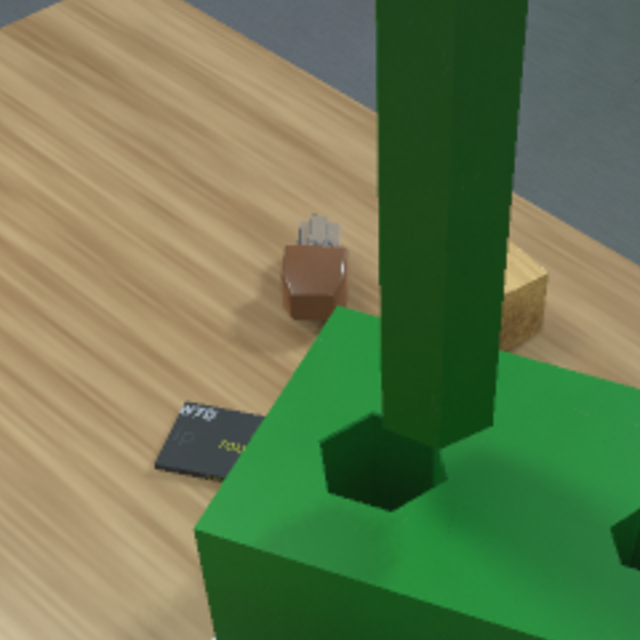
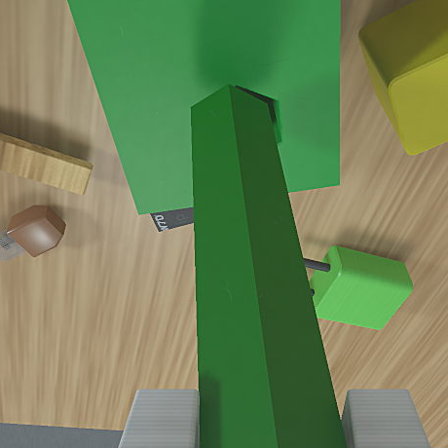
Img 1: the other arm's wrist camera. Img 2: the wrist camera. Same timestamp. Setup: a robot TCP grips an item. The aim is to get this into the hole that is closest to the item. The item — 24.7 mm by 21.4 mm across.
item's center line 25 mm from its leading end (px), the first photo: x=439, y=305
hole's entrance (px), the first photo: x=382, y=460
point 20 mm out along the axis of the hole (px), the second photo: x=248, y=162
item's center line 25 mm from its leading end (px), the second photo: x=235, y=172
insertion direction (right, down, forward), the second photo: [-0.09, -0.72, 0.69]
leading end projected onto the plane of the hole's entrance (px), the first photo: x=434, y=461
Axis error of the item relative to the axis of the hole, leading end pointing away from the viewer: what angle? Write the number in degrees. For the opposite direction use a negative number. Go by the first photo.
0
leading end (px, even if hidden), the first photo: x=436, y=409
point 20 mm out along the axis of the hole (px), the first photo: x=380, y=386
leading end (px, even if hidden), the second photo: x=229, y=123
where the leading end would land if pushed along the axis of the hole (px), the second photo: x=226, y=99
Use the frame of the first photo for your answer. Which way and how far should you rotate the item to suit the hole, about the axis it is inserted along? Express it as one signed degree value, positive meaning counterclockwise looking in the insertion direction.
+6°
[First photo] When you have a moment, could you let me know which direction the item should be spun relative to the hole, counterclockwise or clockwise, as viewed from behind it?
Counterclockwise
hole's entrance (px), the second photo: x=243, y=128
